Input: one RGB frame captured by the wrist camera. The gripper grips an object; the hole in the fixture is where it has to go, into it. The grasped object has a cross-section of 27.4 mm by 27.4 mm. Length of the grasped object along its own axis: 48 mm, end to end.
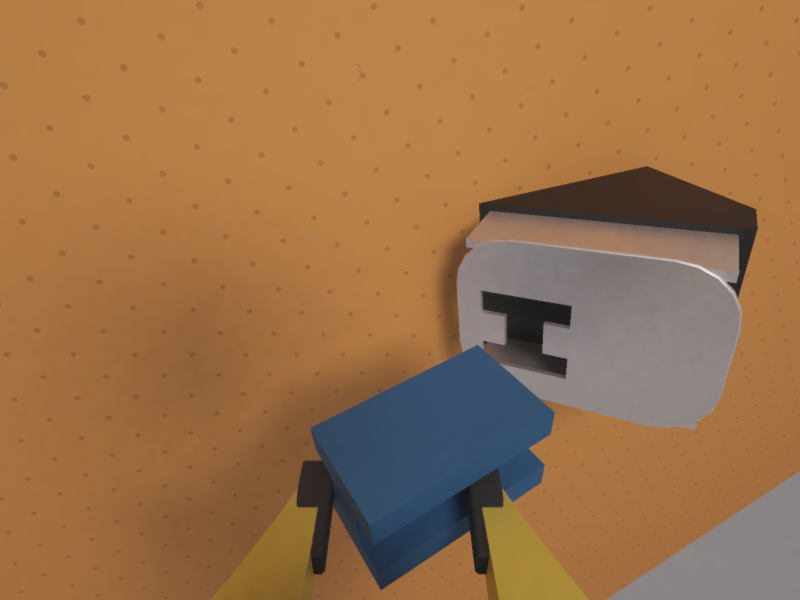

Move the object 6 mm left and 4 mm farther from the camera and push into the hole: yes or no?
No. Tilt the object's tail end 28.7° right and 11.0° closer to the camera, pivoting on its tip. Twist it 6.1° counterclockwise, as seen from its tail end. Then make that move, and slide it straight in.
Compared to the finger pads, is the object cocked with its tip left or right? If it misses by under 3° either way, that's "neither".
right
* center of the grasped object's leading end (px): [509, 413]
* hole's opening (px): [523, 335]
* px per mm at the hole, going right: 3.3
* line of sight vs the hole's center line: 39.3°
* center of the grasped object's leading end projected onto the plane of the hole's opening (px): [545, 335]
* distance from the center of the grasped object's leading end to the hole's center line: 7 mm
